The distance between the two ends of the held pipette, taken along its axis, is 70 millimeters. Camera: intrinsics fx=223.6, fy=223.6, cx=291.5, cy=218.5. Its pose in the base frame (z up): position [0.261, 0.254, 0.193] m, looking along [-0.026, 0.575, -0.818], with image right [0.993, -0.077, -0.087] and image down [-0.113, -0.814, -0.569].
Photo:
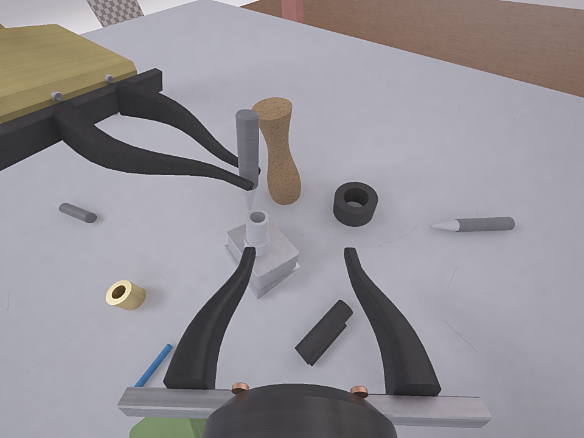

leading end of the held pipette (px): (249, 209)
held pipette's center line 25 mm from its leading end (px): (248, 182)
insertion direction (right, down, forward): [-0.12, 0.69, 0.71]
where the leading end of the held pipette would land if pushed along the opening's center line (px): (249, 211)
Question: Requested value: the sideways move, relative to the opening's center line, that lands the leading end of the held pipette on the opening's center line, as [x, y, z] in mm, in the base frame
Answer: [6.1, -5.6, -0.5]
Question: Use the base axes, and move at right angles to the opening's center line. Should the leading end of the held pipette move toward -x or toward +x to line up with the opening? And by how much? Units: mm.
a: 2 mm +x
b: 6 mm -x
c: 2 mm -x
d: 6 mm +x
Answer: d
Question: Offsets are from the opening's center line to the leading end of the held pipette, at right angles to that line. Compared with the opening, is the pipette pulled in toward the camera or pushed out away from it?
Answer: Pushed out
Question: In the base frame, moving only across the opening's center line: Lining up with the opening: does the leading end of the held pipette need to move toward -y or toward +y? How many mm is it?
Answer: 6 mm -y
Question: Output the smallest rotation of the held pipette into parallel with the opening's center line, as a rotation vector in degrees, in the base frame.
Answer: [0, 0, 0]
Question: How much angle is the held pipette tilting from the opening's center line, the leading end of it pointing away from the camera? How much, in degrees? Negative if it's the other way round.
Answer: 0.0
